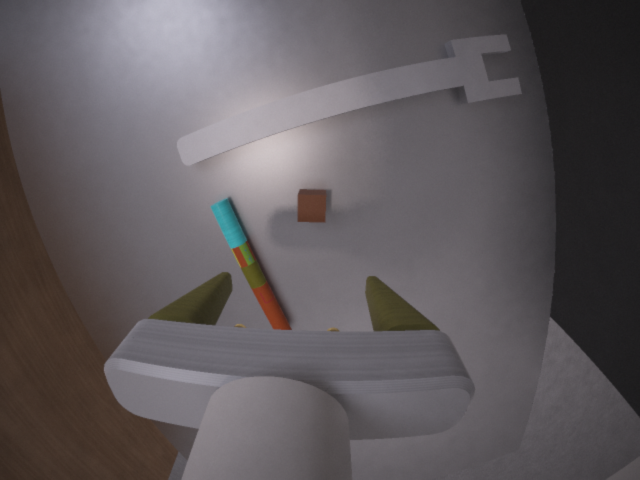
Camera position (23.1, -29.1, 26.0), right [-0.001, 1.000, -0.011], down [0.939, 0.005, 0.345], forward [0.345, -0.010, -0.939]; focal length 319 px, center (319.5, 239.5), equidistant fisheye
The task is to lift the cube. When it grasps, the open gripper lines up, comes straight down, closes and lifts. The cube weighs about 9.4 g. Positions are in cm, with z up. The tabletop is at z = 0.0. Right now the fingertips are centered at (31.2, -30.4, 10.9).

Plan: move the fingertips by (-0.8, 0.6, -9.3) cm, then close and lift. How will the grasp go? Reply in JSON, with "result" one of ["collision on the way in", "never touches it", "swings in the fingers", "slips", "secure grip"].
{"result": "secure grip"}
